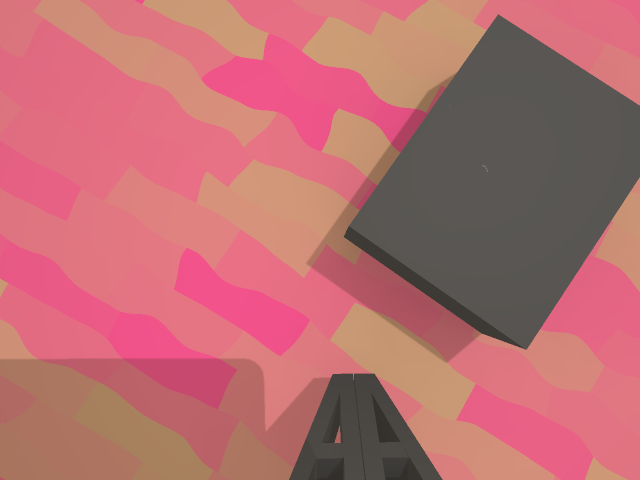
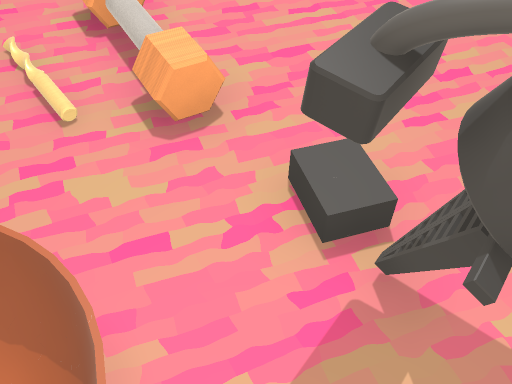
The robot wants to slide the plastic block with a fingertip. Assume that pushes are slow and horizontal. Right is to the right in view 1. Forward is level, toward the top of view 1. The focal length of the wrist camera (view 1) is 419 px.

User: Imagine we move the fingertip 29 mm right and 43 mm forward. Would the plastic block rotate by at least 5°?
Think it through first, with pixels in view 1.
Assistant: The push goes from [353, 388] to [472, 208].
In view 1, it goes mostly up.
The center of mass is at [489, 188]. Projected to the push's height, it's at [484, 190].
The push's line passes through the center of mass.
Pushing up, through the center of mass, slides it with almost no turn.
Answer: No
